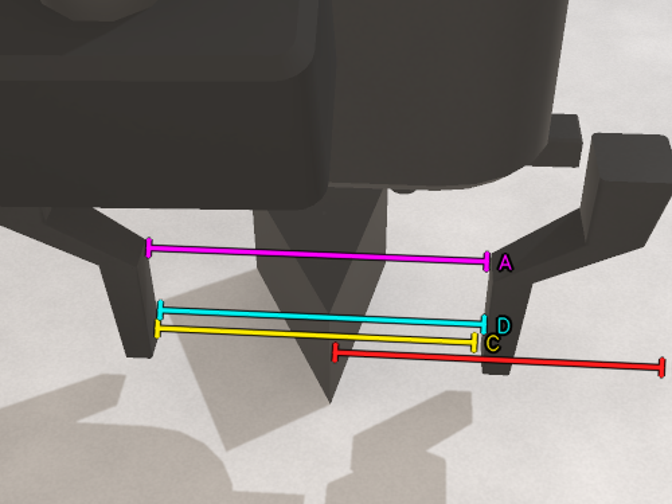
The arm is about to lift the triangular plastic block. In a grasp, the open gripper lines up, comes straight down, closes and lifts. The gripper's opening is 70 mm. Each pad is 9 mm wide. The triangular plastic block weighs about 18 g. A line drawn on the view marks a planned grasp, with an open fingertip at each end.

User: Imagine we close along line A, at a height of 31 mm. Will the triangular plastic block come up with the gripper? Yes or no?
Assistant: No
